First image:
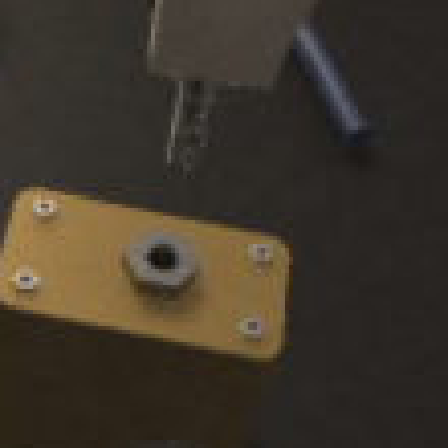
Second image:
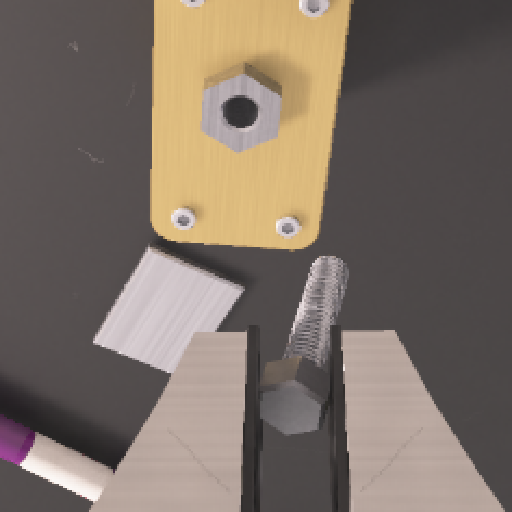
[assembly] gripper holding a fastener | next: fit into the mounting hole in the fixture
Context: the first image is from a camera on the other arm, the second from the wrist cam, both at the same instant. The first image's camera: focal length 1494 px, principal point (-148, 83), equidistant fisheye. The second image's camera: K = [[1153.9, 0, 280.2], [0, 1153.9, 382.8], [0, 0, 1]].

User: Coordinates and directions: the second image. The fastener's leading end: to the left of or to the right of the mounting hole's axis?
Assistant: Right
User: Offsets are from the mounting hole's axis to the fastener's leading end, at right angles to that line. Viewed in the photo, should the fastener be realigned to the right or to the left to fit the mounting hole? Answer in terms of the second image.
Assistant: Left
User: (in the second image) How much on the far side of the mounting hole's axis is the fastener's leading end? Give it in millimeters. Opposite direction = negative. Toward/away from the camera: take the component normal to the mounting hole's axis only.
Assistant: 2.5
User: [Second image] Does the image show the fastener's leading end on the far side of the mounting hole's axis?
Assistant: Yes
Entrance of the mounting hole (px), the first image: (162, 256)
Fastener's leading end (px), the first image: (182, 162)
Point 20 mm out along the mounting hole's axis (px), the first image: (183, 174)
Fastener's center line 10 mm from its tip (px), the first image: (194, 104)
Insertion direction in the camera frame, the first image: [-0.02, 0.74, 0.68]
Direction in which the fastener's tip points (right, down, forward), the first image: [-0.06, 0.85, 0.52]
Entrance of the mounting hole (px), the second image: (240, 114)
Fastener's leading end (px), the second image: (330, 269)
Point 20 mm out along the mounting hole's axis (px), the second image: (236, 189)
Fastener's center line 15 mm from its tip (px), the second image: (308, 344)
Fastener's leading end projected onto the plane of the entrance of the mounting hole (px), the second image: (324, 129)
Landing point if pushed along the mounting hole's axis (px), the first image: (144, 312)
